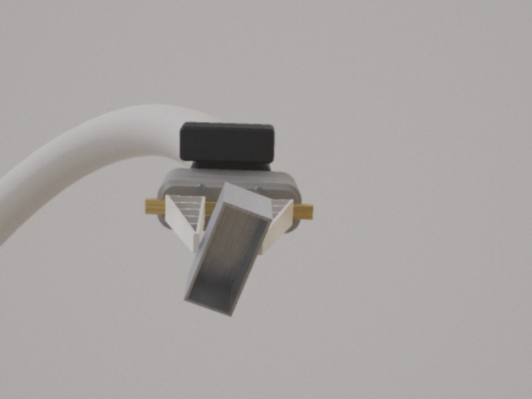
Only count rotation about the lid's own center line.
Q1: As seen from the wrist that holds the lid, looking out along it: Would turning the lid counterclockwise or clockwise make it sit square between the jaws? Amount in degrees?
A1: 19 degrees clockwise
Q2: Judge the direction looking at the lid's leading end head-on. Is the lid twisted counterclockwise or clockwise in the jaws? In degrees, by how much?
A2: 19 degrees clockwise
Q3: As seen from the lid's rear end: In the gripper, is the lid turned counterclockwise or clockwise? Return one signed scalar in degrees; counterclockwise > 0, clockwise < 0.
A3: 19
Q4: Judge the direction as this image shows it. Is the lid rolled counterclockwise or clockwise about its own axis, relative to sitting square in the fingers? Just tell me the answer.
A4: clockwise
